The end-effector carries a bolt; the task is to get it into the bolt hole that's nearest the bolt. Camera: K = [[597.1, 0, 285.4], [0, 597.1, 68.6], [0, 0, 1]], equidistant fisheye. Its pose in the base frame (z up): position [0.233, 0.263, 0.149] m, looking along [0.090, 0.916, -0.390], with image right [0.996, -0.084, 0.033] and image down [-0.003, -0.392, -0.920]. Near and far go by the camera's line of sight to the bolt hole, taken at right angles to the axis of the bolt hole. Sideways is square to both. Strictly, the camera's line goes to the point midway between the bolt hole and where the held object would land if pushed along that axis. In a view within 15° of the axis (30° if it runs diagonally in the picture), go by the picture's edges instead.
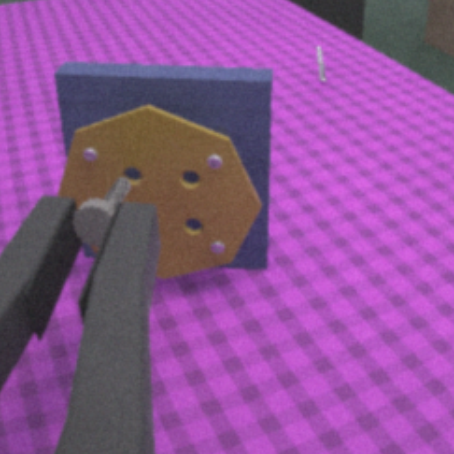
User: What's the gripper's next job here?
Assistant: Swing the bolt's tail end 5° right and 10° away from the camera, pivoting on its tip. Move the bolt 1.5 mm right and 1.5 mm towards the camera. Then push it straight in.
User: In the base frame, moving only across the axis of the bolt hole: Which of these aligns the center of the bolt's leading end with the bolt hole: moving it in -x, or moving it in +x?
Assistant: +x
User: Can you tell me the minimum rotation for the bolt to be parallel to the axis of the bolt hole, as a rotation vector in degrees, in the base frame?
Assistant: [11, -1, 1]
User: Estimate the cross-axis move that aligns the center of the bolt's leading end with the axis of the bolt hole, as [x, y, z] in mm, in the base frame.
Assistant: [2.0, -0.2, 0.8]
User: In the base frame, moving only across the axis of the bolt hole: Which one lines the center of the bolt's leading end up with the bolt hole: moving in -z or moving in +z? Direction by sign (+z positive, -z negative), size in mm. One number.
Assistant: 0.8
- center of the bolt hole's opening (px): [132, 175]
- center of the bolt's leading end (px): [123, 184]
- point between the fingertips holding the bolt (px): [100, 222]
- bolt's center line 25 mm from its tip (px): [98, 221]
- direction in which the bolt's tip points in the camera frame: [0.01, -0.20, 0.98]
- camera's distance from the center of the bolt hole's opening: 18.3 cm
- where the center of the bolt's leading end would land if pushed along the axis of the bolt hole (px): [126, 177]
